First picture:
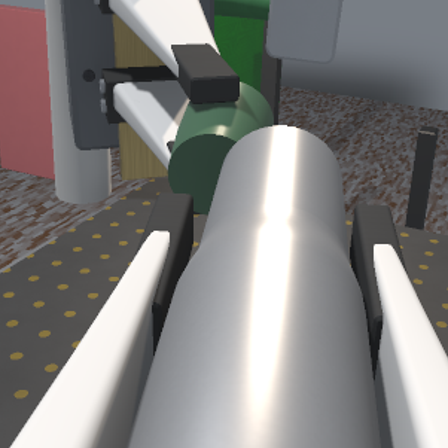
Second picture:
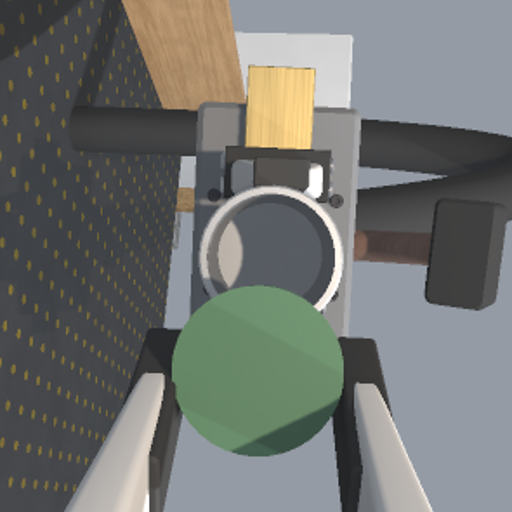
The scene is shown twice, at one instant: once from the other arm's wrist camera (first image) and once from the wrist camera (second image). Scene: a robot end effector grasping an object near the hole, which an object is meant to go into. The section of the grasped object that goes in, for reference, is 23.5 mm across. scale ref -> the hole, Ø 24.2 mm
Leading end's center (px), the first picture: [212, 175]
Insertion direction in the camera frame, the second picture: [0.01, -0.07, 1.00]
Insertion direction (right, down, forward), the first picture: [-0.06, 0.42, -0.90]
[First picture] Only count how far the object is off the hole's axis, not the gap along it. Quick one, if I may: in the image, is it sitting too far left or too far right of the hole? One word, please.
left
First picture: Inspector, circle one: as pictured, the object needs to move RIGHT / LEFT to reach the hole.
Right
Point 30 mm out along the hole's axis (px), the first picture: [285, 131]
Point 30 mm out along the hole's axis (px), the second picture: [272, 262]
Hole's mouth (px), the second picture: [271, 258]
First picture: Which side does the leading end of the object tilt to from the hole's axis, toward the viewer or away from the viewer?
Toward
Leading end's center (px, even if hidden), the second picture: [266, 341]
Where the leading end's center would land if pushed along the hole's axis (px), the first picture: [211, 177]
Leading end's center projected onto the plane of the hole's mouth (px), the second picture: [266, 341]
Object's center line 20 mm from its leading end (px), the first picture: [222, 144]
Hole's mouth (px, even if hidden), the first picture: [281, 181]
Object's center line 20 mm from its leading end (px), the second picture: [261, 356]
